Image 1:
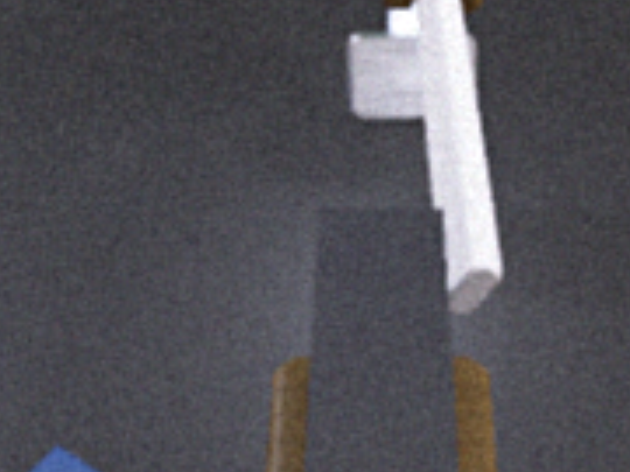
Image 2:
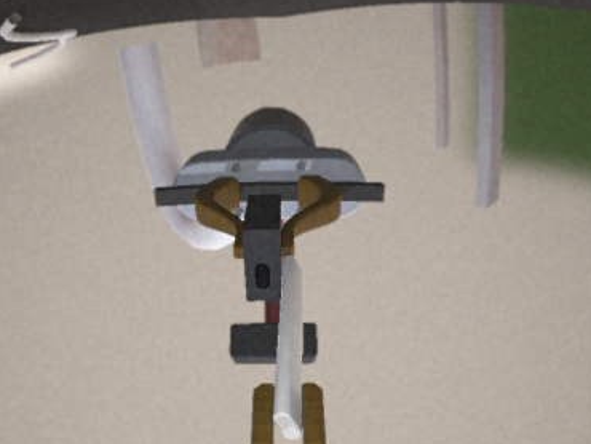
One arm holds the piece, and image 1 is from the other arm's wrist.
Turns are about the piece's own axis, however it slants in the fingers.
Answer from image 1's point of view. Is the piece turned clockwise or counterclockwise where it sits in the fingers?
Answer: clockwise
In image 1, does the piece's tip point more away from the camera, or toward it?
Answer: toward
